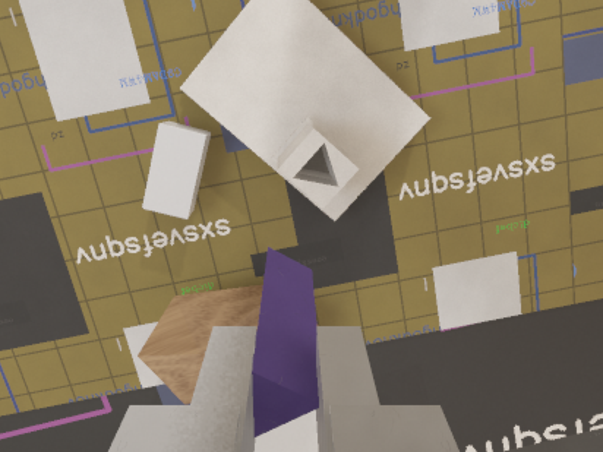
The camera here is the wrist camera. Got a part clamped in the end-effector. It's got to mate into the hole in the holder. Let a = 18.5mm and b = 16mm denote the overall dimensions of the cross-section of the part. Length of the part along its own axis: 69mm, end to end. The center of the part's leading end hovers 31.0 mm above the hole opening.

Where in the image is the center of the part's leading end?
(282, 269)

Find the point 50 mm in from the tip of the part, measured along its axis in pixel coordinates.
(279, 354)

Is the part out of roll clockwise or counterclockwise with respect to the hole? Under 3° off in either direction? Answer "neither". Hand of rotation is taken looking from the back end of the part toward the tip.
counterclockwise

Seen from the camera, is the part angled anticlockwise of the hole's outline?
Yes

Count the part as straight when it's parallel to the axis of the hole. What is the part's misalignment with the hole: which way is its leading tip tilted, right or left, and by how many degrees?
Right, 2 degrees

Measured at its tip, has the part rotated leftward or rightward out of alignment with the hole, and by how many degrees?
Rightward, 2°

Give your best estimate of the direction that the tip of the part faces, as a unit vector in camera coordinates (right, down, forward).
[0.00, -0.32, 0.95]

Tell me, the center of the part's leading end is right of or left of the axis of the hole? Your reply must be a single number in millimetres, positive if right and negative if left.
-15.6

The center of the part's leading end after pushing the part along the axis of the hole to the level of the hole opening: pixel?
(281, 242)

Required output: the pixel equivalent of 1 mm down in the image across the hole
2.4

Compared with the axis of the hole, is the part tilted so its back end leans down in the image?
yes

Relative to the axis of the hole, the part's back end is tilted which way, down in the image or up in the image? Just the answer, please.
down

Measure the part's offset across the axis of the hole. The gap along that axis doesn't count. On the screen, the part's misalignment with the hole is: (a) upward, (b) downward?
(b) downward

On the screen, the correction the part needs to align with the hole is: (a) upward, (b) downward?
(a) upward

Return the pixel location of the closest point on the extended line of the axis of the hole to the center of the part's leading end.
(326, 183)

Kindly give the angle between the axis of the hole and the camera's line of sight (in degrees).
11°

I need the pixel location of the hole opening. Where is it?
(318, 169)

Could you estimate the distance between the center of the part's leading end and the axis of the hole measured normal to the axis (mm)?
35.8 mm
